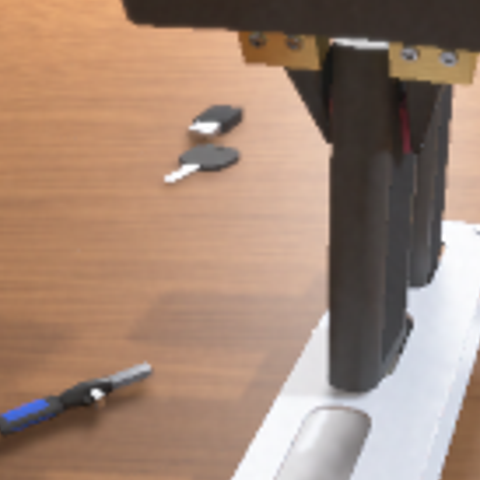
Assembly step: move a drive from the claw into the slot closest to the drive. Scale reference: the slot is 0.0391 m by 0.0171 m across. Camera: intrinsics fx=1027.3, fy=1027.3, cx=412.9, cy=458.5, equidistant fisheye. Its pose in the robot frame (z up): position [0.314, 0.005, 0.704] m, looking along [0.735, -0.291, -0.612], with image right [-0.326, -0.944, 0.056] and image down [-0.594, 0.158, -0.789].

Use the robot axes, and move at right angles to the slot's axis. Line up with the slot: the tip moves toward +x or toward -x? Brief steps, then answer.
Move to the right ≈ 1.9 mm, along [-0.31, -0.95, 0.00]
Move further from the camera ≈ 11.0 mm, along [0.95, -0.31, 0.00]
x: 1.9 × -0.31 + 11.0 × 0.95 = 9.9 mm
Final answer: +x

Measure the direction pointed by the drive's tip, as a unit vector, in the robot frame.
[0.00, 0.00, -1.00]

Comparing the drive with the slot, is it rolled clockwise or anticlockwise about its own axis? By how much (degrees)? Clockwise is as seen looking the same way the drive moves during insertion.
clockwise, 4°

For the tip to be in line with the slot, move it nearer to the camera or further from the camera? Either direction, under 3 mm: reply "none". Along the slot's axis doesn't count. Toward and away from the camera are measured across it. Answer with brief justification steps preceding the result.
Tip at (367, 356), slot at (375, 341)
Gap along the axis ≈ 1.8 mm
Pushed straight in, it lands at (367, 362)
Its miss has a component of 21.2 px nearer to the camera
Scale that way ≈ 1.93 px/mm
Offset = 21.2 / 1.93 = 11.0 mm
Final answer: further

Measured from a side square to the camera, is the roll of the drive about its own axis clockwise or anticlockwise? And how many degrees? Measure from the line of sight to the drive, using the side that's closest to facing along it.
clockwise, 16°

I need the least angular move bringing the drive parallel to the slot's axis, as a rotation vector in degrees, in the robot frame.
[0, 0, 0]

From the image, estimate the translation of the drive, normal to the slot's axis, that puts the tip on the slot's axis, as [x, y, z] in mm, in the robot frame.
[9.8, -5.3, 0.0]

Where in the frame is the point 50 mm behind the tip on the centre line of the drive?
(374, 183)

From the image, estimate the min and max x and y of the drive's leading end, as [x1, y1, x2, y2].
[326, 323, 405, 393]

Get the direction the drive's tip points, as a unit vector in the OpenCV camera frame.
[-0.06, 0.79, 0.61]

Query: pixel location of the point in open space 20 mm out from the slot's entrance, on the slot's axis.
(377, 277)

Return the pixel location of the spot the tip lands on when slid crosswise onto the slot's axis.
(375, 335)

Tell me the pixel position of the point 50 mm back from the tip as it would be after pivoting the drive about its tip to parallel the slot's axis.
(374, 183)
